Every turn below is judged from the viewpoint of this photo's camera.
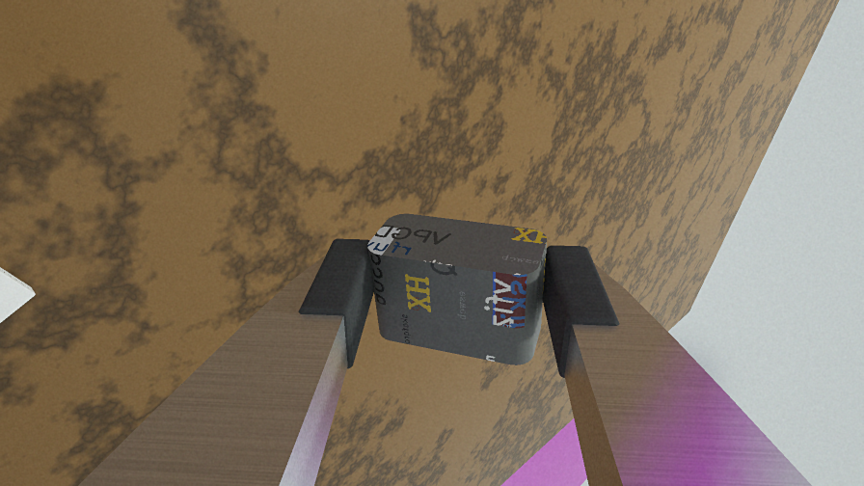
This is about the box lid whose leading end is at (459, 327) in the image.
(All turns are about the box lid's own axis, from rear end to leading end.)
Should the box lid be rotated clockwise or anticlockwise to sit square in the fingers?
Anticlockwise
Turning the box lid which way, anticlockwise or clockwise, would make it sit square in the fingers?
Anticlockwise
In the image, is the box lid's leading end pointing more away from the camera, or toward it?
Away
